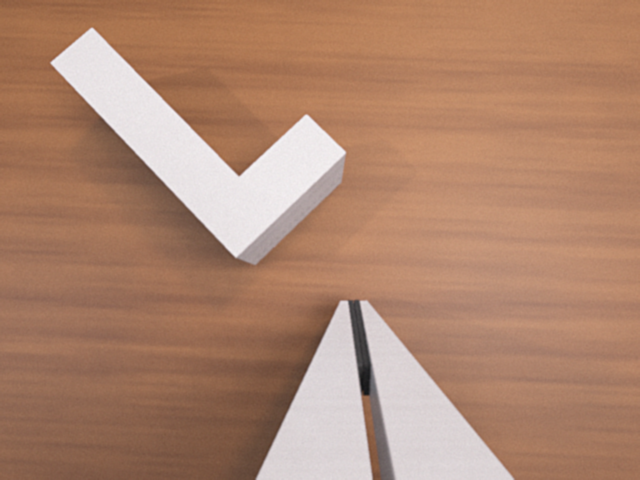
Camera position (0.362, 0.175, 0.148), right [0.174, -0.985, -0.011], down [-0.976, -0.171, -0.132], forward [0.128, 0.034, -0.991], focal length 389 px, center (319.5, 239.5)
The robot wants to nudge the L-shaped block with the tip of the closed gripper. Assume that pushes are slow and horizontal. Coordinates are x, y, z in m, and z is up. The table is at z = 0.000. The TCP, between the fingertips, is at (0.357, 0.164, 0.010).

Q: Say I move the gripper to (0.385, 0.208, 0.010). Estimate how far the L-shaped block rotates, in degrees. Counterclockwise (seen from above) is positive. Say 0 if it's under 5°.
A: 0
